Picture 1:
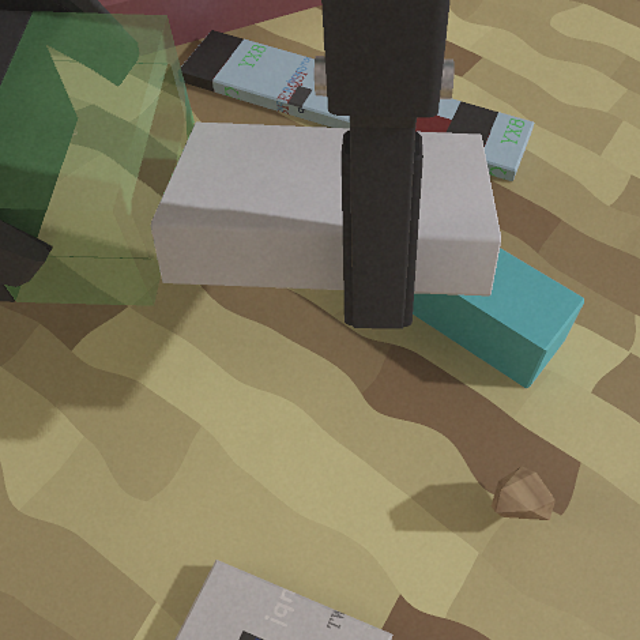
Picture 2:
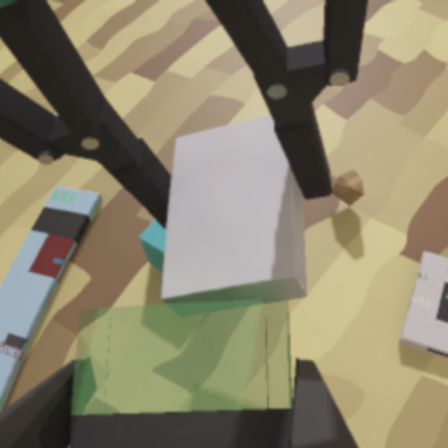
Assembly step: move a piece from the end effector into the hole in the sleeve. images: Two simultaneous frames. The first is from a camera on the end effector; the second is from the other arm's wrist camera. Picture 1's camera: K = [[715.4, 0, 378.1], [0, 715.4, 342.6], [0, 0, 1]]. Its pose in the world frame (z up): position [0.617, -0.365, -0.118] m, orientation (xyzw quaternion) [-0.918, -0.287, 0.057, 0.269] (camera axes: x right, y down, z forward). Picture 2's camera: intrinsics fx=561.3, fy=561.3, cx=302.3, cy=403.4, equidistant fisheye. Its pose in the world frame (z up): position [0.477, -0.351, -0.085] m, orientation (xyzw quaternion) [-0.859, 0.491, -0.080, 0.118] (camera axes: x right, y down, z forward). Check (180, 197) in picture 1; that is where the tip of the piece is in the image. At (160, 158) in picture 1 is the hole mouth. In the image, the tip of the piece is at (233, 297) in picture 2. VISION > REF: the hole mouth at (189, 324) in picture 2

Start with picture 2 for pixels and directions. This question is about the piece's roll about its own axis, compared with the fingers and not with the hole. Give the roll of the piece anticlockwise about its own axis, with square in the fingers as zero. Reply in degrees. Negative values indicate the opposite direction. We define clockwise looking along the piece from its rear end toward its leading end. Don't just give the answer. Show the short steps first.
Across its leading end, its midline runs from (170, 308) to (302, 287)
Square in the fingers, that would run from (170, 308) to (302, 287)
So it's rolled about 0°
So: 0
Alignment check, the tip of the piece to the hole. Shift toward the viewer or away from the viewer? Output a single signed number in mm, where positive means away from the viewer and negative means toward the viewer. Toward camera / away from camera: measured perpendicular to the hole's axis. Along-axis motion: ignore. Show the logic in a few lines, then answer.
Picture 2: leading end at (233, 297), hole at (189, 324)
Picture 1: leading end at (180, 197), hole at (160, 158)
Let g be the gap along the axis, d the offset away from picture 2's camera, and s the offset to the right in picture 2
s ≈ 12.4 mm
In picture 2 it looks 7.9 mm out along the axis: 0.92 g - 0.39 d + 0.02 s = 7.9
In picture 1 it looks 3.4 mm out along the axis: 0.96 g + 0.22 d - 0.17 s = 3.4
Solving: g = 6.6 mm, d = -4.0 mm
So: 4.0
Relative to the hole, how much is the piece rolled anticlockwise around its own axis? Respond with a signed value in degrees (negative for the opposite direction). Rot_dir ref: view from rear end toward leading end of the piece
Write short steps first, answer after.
Across its leading end, its midline runs from (170, 308) to (302, 287)
Matched to the hole, that would run from (164, 300) to (304, 296)
So it's rolled about 16° clockwise
So: -16
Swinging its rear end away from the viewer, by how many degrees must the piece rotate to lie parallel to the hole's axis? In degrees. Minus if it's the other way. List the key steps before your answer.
Leading end at (233, 297)
50 mm back along its center line: (236, 161)
If it were straight, that would be at (235, 160)
The difference has a component of 1.3 px away from the viewer
At about 1.92 px/mm, that's 1.3 / 1.92 = 0.7 mm
Its rear end leans asin(0.7 / 50) = 1° that way, so its leading end points toward the viewer
So: -1
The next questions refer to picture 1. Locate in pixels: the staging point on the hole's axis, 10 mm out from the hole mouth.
(207, 160)
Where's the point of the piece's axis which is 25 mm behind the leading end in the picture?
(304, 202)
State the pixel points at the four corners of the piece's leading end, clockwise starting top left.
(195, 120), (203, 176), (162, 285), (149, 223)
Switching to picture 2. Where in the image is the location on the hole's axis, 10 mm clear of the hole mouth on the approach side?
(190, 293)
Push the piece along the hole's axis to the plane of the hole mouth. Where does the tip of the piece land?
(233, 319)
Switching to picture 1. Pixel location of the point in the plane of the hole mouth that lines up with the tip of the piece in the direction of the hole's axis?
(146, 196)
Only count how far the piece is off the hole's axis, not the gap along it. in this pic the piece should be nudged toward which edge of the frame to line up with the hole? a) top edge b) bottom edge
a
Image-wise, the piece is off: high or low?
Low
